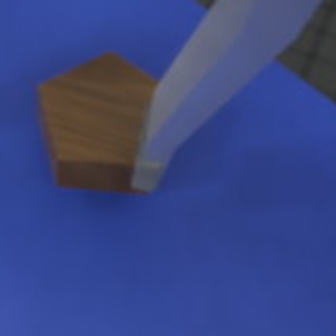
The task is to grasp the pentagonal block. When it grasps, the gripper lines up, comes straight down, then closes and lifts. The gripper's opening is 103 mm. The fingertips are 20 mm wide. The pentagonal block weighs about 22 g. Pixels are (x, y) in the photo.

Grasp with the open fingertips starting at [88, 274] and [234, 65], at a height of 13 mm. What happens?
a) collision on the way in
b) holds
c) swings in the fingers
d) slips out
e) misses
b
